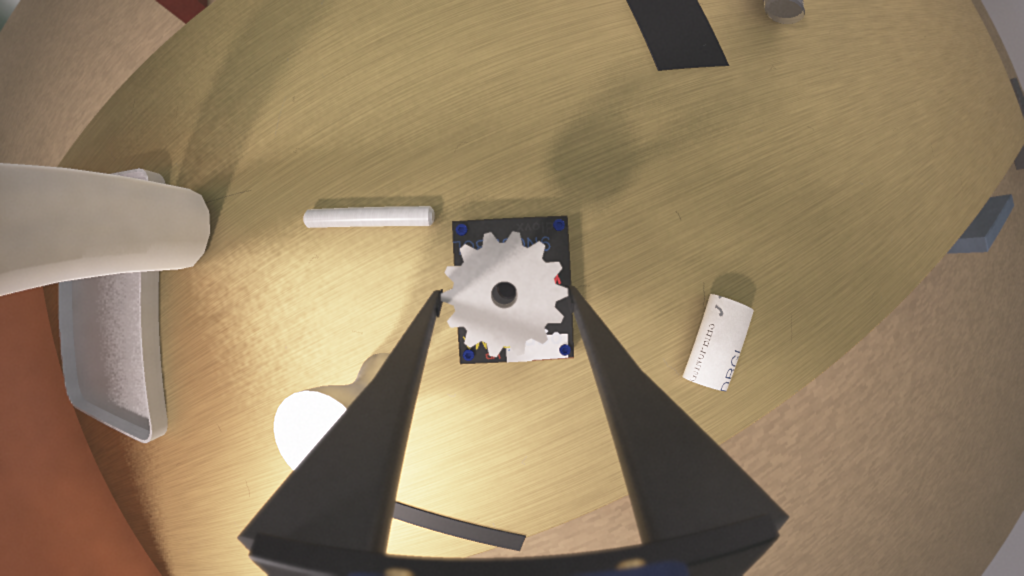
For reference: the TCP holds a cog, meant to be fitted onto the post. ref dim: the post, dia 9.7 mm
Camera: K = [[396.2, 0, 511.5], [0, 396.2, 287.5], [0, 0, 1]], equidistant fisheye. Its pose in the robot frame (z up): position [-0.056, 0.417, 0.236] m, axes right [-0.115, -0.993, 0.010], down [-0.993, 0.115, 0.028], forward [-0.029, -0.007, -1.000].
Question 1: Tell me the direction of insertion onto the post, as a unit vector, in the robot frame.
[0.00, 0.00, -1.00]
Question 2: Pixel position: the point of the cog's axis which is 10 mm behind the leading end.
(504, 293)
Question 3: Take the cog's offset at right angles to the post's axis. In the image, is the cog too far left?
Yes
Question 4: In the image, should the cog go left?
No
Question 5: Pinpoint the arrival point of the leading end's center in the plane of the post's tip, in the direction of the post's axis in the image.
(504, 291)
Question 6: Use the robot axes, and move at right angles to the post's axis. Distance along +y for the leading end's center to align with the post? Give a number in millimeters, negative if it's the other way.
-1.7
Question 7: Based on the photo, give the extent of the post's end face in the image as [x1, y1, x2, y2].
[499, 279, 517, 297]
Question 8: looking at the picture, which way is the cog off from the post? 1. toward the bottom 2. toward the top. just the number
1
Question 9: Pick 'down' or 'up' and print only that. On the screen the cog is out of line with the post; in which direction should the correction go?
up
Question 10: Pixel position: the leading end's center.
(504, 292)
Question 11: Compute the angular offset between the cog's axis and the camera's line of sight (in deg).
4°
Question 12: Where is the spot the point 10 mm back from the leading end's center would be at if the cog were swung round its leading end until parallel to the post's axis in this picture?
(504, 293)
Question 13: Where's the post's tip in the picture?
(508, 288)
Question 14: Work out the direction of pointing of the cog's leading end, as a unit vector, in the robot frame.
[0.04, 0.01, -1.00]
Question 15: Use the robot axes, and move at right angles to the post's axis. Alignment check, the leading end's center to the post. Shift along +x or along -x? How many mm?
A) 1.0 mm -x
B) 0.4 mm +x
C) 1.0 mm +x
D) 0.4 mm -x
C
